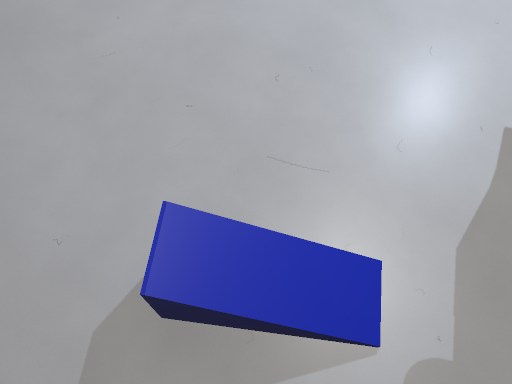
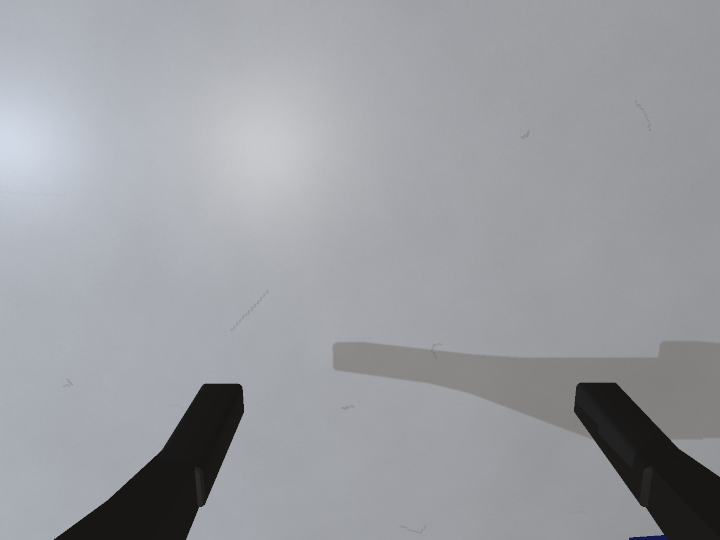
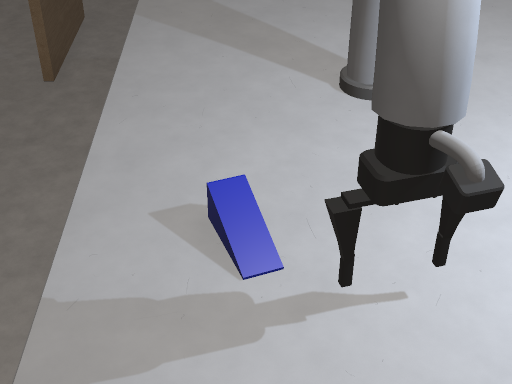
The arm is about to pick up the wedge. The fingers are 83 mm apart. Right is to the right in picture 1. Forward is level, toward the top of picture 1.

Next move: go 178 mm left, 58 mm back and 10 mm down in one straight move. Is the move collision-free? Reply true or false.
false
